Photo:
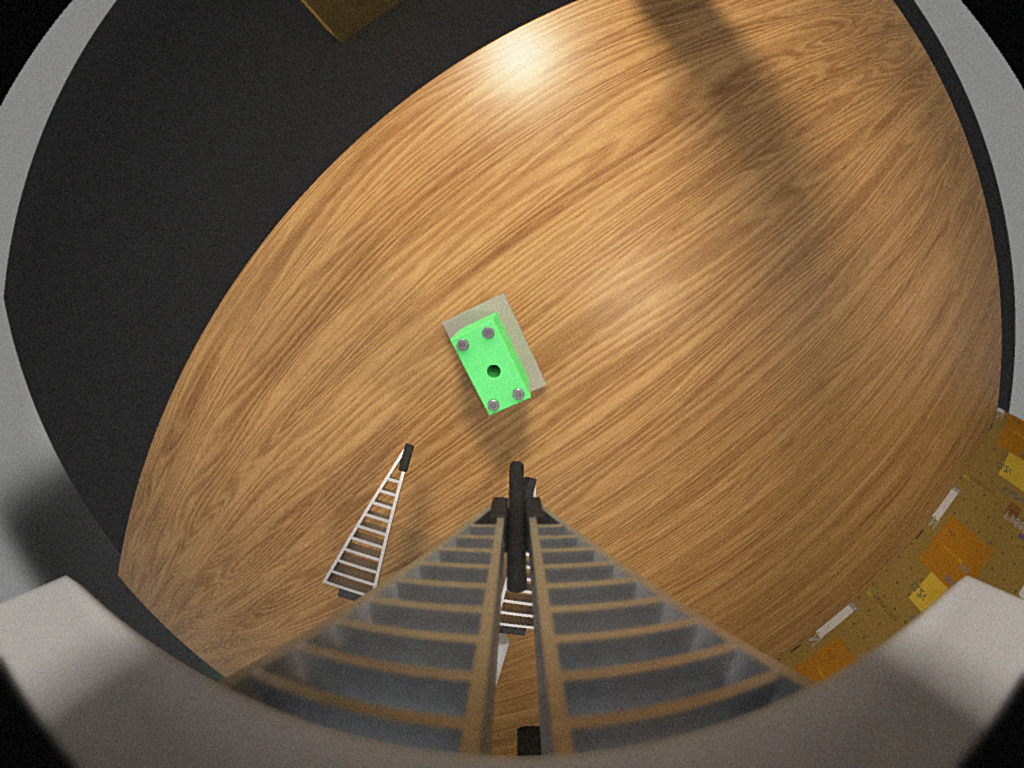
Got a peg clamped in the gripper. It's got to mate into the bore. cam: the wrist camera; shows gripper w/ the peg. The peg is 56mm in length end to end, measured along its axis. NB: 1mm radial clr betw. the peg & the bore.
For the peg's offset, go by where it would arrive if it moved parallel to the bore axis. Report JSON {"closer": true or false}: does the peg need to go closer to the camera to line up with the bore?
{"closer": true}

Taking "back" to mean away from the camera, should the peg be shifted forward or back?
forward

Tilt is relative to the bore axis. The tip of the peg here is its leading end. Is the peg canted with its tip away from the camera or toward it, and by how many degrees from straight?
Tip toward the camera, 8°

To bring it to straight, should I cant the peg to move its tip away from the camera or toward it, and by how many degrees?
Tip away from the camera, 8°

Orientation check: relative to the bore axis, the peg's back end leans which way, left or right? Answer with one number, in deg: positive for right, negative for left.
1

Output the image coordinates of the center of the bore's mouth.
(493, 371)

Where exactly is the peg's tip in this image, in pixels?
(516, 466)

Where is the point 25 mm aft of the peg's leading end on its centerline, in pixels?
(516, 511)

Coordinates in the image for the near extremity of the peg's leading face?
(517, 460)

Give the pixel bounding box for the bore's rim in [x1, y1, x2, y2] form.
[486, 364, 500, 378]

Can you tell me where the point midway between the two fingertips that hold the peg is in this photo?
(516, 514)

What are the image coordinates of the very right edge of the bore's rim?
(500, 372)

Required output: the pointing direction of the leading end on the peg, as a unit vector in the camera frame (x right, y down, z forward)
[0.00, -0.42, 0.91]

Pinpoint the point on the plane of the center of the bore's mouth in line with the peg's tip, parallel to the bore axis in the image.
(516, 403)

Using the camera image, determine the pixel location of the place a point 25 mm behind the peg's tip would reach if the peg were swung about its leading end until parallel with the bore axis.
(516, 503)
